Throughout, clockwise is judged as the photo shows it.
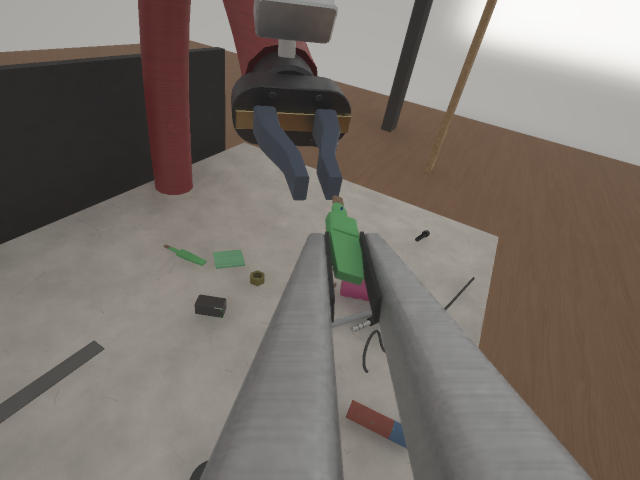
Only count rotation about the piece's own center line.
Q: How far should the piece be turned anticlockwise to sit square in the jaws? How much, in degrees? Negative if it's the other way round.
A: 20
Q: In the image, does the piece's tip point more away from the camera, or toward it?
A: Away
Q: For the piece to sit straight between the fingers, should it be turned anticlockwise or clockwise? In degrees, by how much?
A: 20 deg anticlockwise
